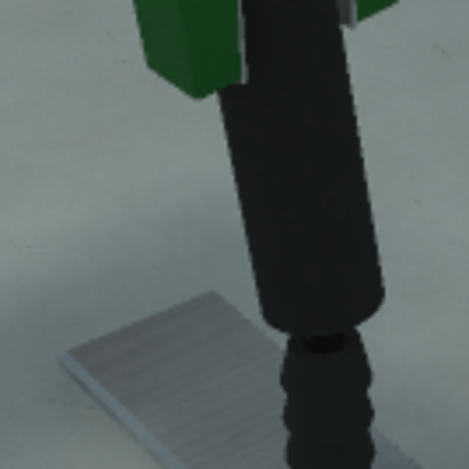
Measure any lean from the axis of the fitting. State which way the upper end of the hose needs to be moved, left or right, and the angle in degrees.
Right, 6.4 degrees
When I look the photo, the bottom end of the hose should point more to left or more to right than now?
left
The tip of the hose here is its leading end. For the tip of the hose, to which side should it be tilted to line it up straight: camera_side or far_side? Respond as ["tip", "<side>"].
["tip", "far_side"]
